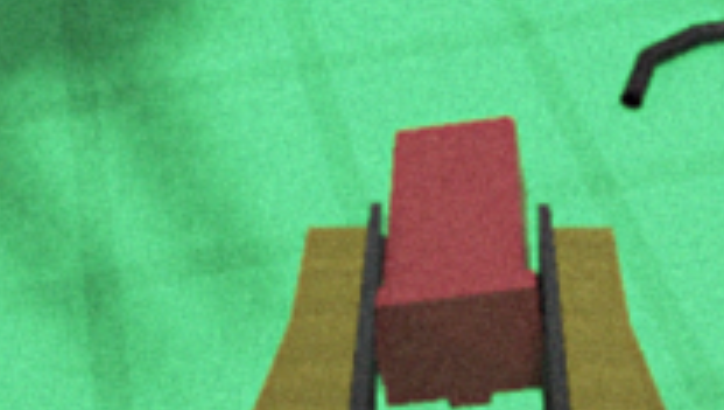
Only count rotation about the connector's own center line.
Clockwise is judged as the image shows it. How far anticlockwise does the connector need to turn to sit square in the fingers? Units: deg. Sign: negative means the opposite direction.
-9
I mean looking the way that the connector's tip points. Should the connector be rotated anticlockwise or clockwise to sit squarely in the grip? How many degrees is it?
9 degrees clockwise
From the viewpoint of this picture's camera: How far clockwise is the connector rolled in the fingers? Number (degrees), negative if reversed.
-9
